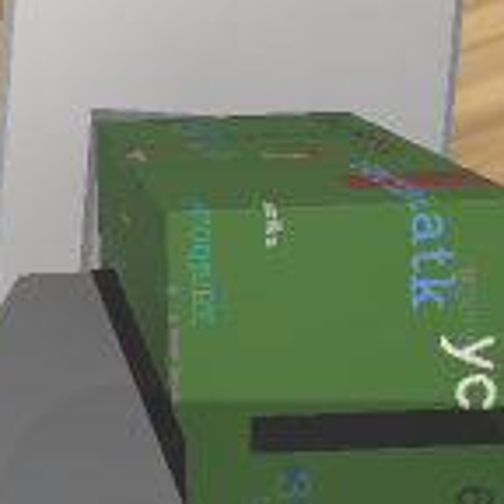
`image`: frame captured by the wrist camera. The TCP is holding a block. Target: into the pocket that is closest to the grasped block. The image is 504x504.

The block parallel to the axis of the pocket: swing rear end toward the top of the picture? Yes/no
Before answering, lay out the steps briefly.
Leading end at (224, 276)
30 mm back along its center line: (314, 388)
If it were straight, that would be at (299, 377)
The difference has a component of 10.8 px toward the bottom of the picture
At about 12.56 px/mm, that's 10.8 / 12.56 = 0.9 mm
Its rear end leans asin(0.9 / 30) = 2° that way, so its leading end points toward the top of the picture
So: yes
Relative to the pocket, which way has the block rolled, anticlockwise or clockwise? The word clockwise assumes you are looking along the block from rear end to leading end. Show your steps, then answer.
Across its leading end, its midline runs from (100, 281) to (349, 271)
Matched to the pocket, that would run from (100, 268) to (349, 284)
So it's rolled about 6° anticlockwise
So: anticlockwise
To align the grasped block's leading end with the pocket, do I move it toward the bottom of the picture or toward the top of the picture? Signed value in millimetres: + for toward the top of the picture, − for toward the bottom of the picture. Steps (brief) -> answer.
Leading end at (224, 276), pocket at (201, 271)
Gap along the axis ≈ 8.5 mm
Pushed straight in, it lands at (209, 255)
Its miss has a component of 15.3 px toward the top of the picture
Scale that way ≈ 9.06 px/mm
Offset = 15.3 / 9.06 = 1.7 mm
So: -1.7
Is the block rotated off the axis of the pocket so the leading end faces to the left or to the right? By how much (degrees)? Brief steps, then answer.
Leading end at (224, 276)
30 mm back along its center line: (314, 388)
If it were straight, that would be at (299, 377)
The difference has a component of 15.5 px to the right
At about 12.98 px/mm, that's 15.5 / 12.98 = 1.2 mm
Its rear end leans asin(1.2 / 30) = 2° that way, so its leading end points to the left
So: 2° left
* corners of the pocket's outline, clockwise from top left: (91, 107), (336, 124), (310, 433), (68, 413)
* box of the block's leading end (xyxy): [94, 110, 352, 438]
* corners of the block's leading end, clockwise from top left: (94, 121), (347, 110), (352, 428), (105, 438)
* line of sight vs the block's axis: 21°
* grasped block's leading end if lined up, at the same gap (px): (216, 292)
